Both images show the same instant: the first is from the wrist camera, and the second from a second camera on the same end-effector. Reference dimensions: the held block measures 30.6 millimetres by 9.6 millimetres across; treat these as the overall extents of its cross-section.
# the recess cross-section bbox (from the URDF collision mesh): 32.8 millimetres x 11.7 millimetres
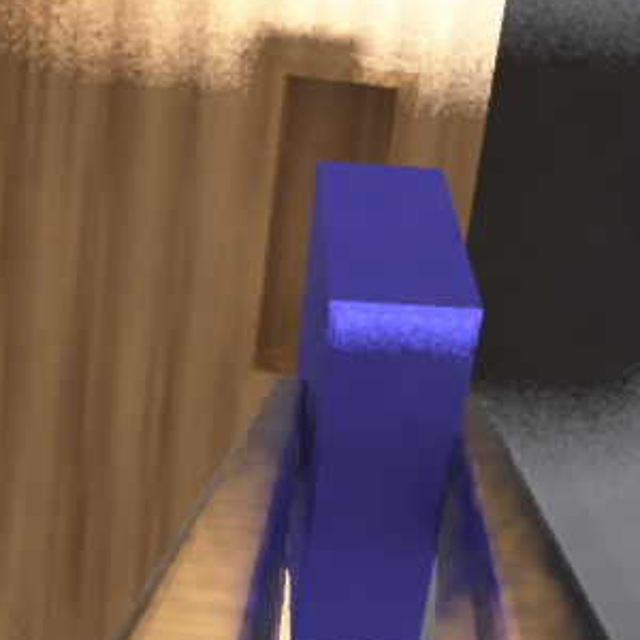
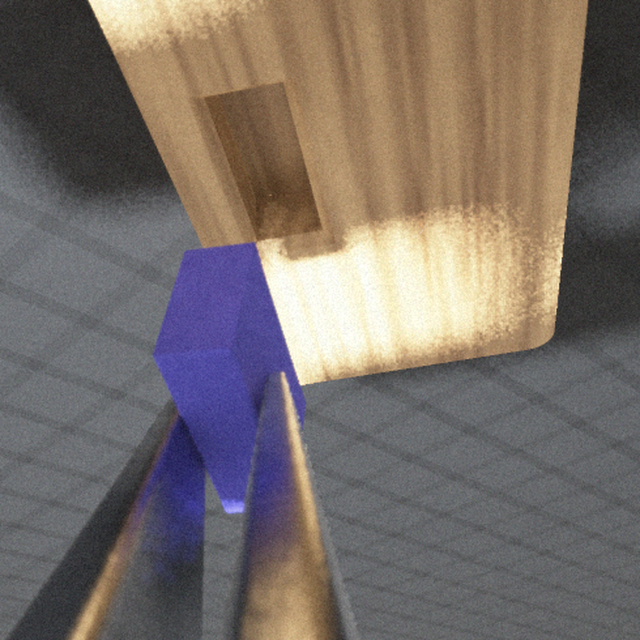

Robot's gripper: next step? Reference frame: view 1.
Tilt the held block's tail end 5 deg left and 15 deg up in the image, pivoting on its leading end. Shift the held block 4.0 mm left. Then slide it straight in.
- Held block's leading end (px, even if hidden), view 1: (357, 328)
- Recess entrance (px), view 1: (321, 238)
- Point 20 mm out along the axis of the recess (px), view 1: (313, 292)
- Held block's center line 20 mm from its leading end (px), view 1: (377, 488)
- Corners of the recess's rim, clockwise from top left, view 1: (284, 76), (398, 90), (356, 390), (249, 376)
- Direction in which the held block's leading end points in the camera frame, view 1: [0.00, -0.52, 0.86]
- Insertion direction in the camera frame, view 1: [0.08, -0.27, 0.96]
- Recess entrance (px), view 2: (269, 178)
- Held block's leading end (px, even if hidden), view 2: (250, 330)
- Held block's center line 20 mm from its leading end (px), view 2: (229, 435)
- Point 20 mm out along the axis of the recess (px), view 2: (275, 278)
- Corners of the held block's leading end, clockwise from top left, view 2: (190, 250), (253, 243), (302, 399), (248, 403)
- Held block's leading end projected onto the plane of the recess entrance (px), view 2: (244, 183)
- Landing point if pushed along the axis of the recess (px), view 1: (359, 244)
